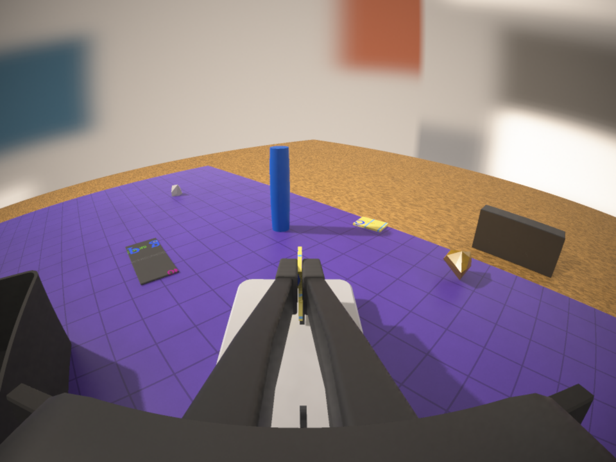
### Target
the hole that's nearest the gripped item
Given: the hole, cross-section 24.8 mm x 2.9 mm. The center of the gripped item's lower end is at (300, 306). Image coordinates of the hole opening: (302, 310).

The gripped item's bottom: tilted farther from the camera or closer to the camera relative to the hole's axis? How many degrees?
farther, 2°
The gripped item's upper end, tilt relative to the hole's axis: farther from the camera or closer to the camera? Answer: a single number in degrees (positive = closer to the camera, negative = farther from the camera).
2
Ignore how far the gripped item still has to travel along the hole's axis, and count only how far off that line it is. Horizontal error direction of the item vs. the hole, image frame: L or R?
L
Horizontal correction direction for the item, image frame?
right
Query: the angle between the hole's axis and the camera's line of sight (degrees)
50°
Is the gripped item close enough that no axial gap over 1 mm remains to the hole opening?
no
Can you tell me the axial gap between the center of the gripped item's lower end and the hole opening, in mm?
3.2 mm
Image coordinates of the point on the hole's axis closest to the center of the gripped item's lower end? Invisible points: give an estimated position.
(302, 305)
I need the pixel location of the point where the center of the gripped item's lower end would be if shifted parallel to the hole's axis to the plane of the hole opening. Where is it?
(300, 310)
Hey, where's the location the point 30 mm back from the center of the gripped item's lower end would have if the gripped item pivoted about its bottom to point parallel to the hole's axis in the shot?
(300, 260)
